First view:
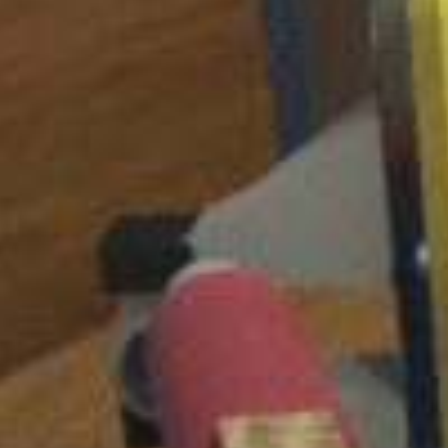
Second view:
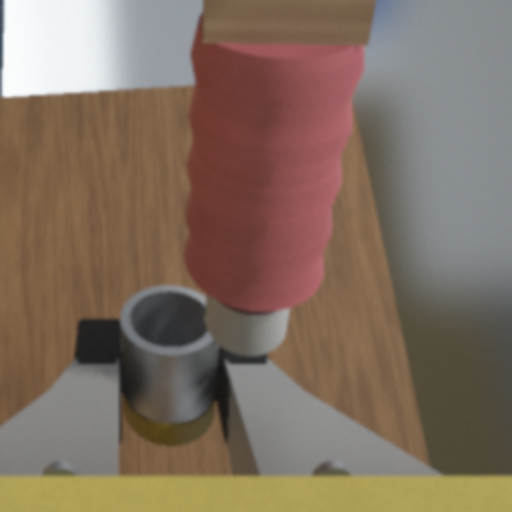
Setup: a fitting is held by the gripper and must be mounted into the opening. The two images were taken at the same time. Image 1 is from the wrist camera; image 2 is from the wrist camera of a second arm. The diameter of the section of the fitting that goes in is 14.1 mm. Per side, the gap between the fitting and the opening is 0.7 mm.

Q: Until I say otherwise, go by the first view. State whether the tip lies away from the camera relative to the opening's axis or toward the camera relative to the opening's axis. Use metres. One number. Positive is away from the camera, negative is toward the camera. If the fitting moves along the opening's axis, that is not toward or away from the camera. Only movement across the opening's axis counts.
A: -0.0137
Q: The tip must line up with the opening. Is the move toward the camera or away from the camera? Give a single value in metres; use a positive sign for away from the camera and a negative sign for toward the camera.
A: +0.0137
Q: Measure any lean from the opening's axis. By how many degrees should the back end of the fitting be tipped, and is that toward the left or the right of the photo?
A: 8°, toward the left.
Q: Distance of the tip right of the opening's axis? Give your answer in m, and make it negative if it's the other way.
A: +0.0057
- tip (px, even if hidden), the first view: (208, 301)
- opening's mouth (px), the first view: (169, 367)
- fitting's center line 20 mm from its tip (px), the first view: (227, 355)
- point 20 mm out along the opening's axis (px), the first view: (164, 428)
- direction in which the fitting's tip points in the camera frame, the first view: [-0.17, -0.23, 0.96]
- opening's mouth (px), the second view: (170, 317)
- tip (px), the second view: (245, 324)
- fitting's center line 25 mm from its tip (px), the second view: (257, 215)
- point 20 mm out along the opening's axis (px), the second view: (171, 230)
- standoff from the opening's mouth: 0.0052 m
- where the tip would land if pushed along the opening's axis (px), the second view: (243, 346)
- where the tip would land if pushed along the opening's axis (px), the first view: (208, 288)
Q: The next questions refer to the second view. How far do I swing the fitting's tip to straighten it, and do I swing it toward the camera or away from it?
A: 8°, toward the camera
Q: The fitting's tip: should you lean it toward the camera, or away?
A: toward
